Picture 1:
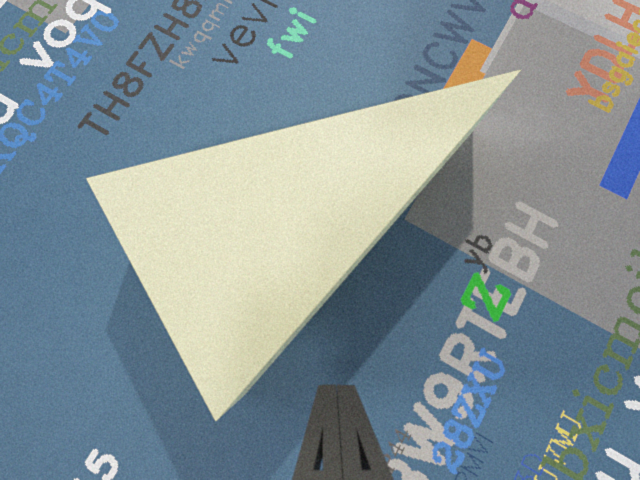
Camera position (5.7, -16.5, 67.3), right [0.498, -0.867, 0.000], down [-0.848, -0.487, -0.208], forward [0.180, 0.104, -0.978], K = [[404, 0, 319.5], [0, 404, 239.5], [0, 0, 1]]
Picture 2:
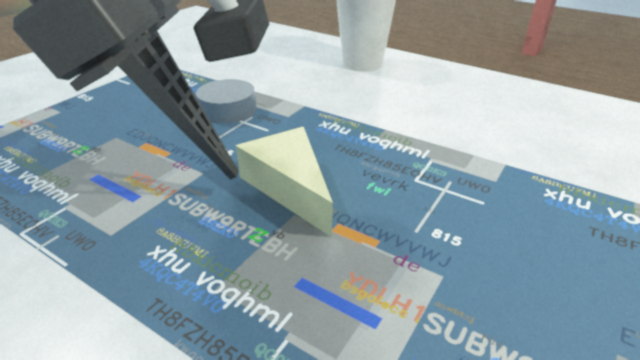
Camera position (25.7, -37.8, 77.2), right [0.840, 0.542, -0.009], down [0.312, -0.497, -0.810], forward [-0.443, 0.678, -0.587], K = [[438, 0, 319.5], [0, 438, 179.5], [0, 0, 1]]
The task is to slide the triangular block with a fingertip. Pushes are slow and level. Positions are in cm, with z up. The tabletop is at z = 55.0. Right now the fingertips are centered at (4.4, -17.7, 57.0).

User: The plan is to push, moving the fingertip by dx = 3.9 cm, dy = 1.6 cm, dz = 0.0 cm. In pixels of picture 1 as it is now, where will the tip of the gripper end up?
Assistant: (355, 226)

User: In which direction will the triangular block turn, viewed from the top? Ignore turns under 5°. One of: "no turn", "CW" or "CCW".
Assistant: CCW
